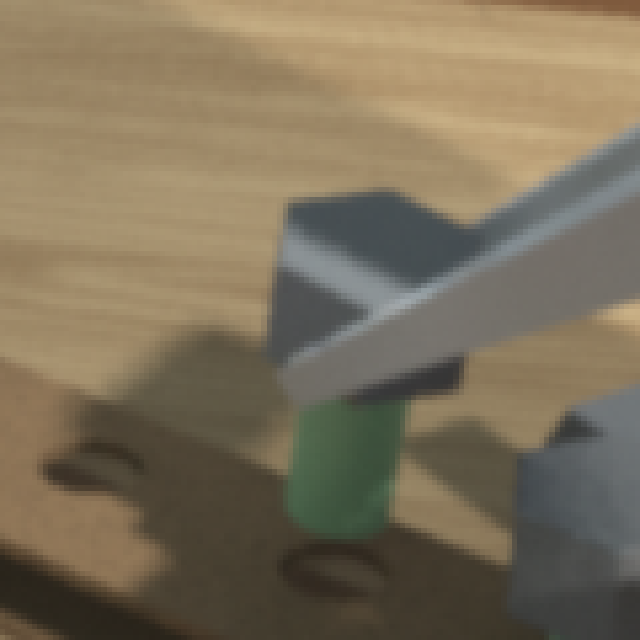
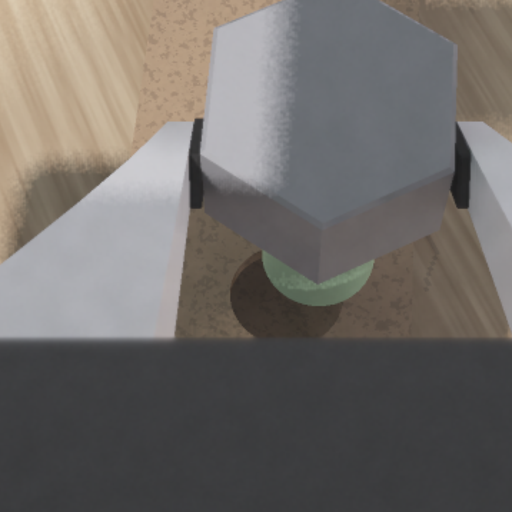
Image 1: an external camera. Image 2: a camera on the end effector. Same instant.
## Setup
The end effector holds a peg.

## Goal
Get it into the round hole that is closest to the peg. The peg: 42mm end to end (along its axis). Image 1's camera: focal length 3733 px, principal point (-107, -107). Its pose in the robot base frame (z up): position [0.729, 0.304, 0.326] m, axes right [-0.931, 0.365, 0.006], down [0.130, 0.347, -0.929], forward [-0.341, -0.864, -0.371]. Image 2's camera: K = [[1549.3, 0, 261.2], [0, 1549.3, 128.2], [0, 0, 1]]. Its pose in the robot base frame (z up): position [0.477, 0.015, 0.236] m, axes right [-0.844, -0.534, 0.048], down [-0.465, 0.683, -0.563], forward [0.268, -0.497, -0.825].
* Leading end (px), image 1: (337, 506)
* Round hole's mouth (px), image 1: (334, 571)
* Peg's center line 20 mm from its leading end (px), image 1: (357, 383)
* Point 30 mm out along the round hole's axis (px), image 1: (345, 372)
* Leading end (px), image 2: (318, 253)
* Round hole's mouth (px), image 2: (286, 295)
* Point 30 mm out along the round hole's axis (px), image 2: (302, 169)
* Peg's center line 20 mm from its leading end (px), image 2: (323, 185)
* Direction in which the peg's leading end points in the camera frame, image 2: [0.00, 0.46, 0.89]
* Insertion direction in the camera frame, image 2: [-0.05, 0.56, 0.82]
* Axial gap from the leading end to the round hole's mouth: 7.5 mm
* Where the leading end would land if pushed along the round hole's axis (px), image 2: (313, 281)
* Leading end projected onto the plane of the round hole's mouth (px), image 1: (334, 555)
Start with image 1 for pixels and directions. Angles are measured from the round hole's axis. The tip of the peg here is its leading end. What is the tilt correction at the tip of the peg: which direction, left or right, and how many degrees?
Right, 5°
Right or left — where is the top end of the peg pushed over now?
It is pushed over to the right.
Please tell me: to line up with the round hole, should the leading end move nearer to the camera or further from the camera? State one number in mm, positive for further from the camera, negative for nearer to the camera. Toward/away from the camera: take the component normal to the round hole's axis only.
-4.1
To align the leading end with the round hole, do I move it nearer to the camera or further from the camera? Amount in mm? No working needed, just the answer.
4.1 mm nearer
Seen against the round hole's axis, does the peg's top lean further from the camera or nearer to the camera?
Nearer
